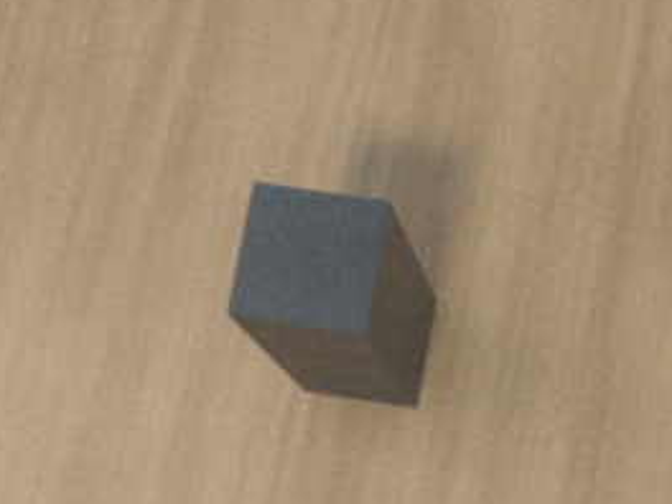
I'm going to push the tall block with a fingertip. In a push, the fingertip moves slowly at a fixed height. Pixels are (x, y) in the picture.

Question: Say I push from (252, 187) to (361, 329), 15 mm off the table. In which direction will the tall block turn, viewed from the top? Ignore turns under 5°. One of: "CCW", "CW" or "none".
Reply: none
